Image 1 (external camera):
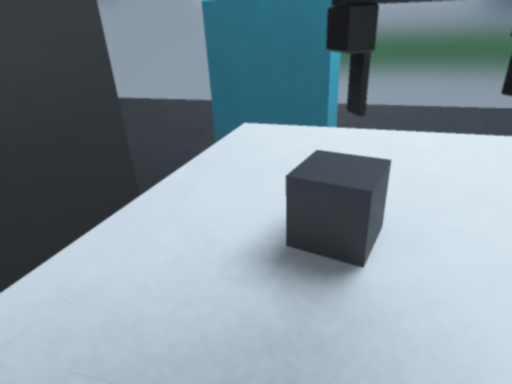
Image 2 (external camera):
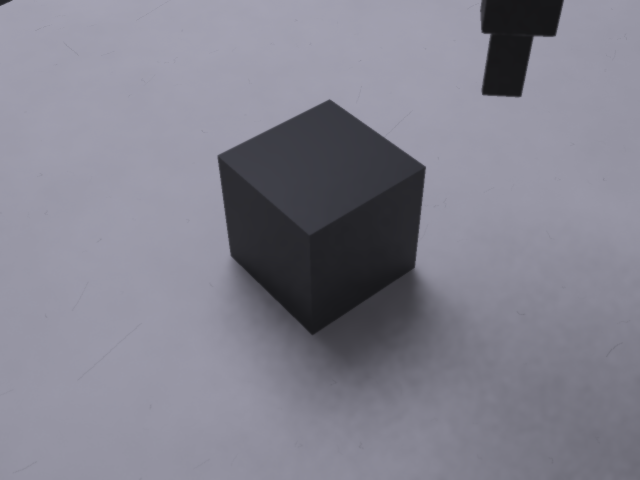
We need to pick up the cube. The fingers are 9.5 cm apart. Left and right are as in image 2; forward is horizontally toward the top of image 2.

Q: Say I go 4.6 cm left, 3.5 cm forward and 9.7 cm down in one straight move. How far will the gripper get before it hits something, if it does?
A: About 6.8 cm
